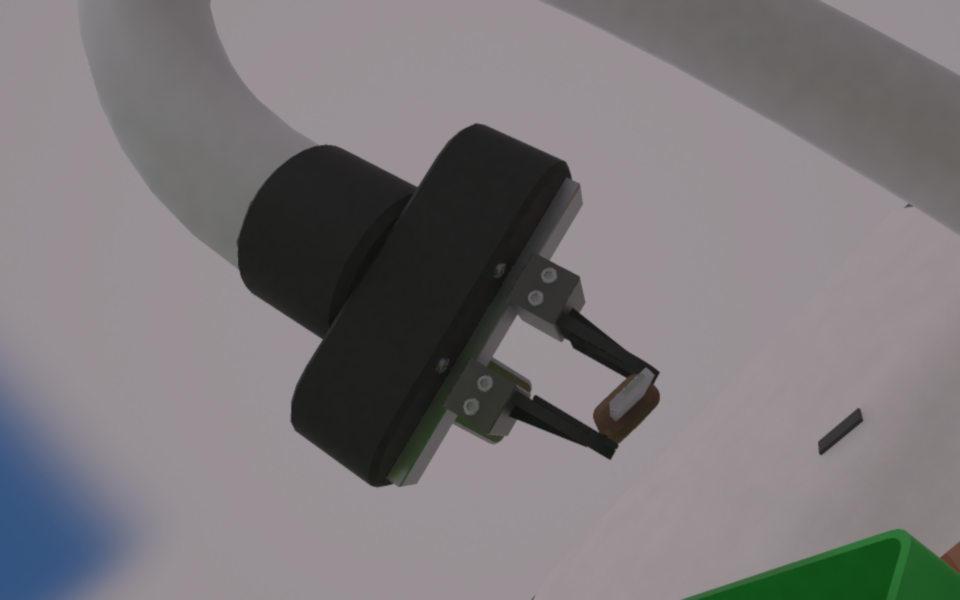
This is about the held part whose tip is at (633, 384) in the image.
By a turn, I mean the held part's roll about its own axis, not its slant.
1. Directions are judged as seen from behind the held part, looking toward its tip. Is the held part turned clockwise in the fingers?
No

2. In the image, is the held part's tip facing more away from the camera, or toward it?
Toward

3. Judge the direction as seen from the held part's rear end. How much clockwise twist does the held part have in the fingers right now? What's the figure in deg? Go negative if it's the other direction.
-16

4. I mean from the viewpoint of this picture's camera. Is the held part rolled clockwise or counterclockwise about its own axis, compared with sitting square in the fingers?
Clockwise
